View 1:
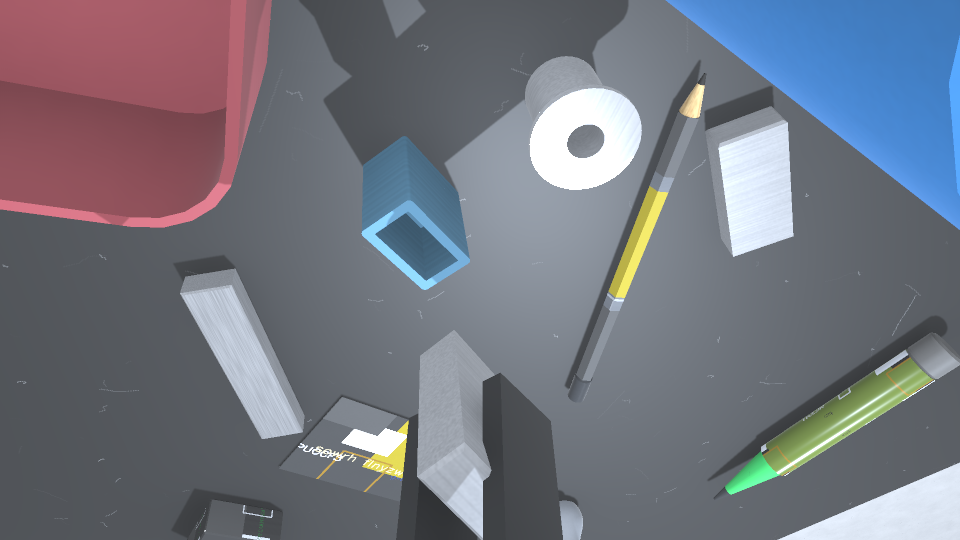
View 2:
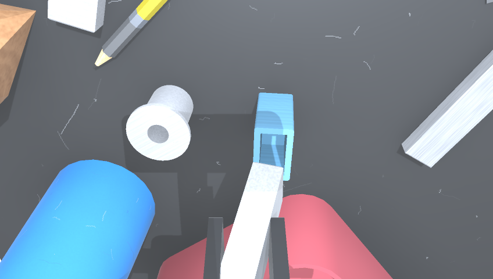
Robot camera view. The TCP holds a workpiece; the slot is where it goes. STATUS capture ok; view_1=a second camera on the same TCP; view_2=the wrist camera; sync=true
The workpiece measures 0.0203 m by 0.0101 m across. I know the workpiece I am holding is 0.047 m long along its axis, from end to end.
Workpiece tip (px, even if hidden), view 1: (464, 371)
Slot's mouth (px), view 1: (417, 247)
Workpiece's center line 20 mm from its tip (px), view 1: (469, 416)
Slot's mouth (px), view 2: (272, 155)
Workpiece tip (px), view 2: (269, 180)
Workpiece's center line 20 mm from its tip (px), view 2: (254, 232)
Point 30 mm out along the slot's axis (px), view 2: (270, 201)
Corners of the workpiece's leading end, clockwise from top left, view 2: (256, 162), (281, 166), (280, 196), (257, 192)
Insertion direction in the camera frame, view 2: [0.08, -0.54, 0.84]
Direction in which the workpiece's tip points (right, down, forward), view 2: [0.26, -0.76, 0.59]
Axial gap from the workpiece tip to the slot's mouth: 35 mm
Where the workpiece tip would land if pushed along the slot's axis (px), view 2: (271, 128)
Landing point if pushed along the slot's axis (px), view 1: (451, 275)

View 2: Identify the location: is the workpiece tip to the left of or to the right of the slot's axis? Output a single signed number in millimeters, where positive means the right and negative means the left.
-1

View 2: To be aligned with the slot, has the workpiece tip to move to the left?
No

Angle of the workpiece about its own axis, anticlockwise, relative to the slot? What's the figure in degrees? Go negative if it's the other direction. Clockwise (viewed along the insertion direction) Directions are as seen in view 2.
1

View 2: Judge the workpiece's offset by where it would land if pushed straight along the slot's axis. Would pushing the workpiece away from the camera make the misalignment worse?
No

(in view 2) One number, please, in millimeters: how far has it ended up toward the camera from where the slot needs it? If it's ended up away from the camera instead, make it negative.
+14 mm

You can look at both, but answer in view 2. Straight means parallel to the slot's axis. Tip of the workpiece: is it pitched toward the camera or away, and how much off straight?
Toward, 19°

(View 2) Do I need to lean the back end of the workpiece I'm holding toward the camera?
Yes.

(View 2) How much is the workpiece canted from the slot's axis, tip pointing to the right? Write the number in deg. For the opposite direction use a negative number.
11

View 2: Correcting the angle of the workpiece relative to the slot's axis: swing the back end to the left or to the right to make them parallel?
Right

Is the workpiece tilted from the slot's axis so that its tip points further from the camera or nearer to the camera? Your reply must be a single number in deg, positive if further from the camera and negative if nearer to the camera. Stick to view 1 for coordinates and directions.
22

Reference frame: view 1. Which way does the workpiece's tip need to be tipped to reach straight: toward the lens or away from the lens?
Toward the lens, by 22°.
